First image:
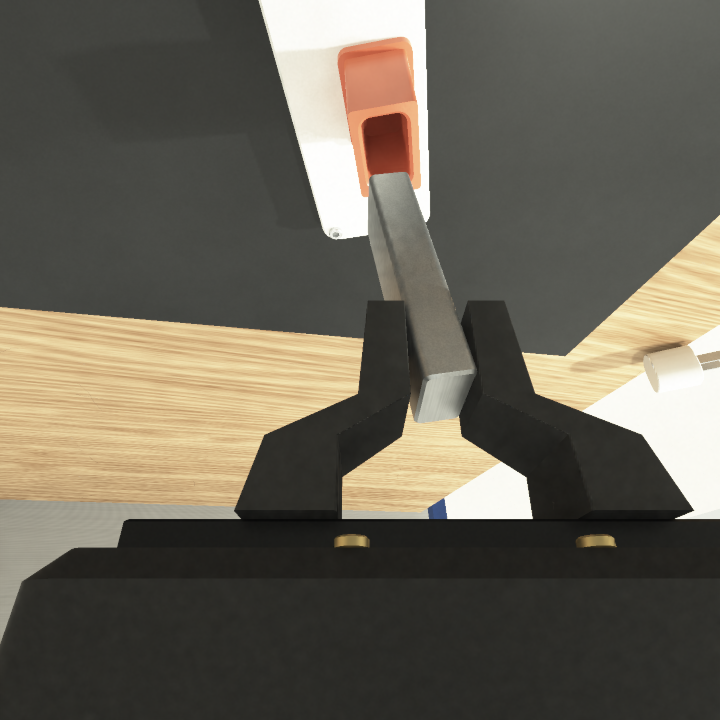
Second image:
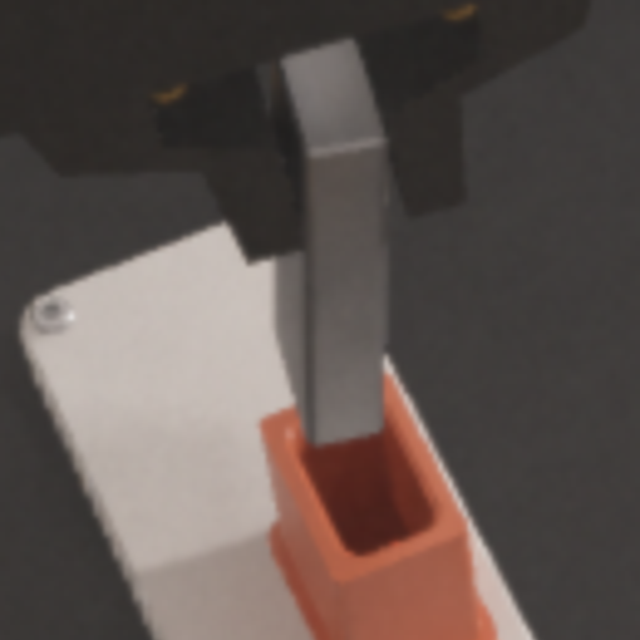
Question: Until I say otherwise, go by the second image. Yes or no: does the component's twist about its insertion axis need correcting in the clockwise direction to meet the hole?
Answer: No
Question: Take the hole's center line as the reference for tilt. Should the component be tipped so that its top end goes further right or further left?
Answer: left
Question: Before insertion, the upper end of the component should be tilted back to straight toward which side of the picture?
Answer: Left
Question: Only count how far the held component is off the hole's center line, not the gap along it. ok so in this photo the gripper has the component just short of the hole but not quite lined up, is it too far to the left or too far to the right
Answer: too far to the left
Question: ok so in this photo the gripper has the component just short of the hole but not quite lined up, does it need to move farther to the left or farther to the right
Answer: farther to the right
